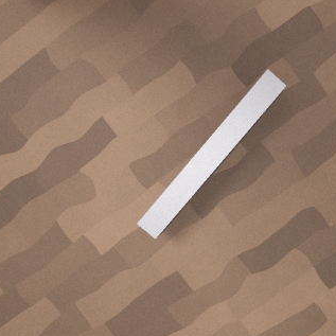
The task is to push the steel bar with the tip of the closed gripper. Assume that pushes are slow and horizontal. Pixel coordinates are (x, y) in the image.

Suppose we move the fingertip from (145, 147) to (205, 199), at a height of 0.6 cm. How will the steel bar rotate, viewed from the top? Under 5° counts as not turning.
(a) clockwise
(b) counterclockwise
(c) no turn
b
